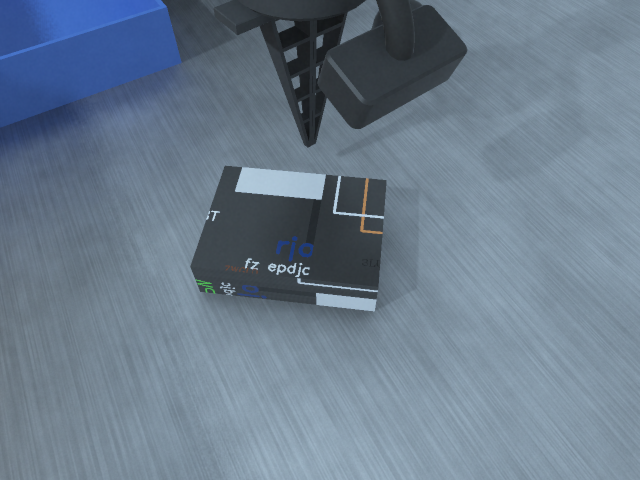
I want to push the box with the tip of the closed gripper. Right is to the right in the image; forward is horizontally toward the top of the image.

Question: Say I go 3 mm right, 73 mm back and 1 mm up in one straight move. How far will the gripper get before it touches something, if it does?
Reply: About 29 mm
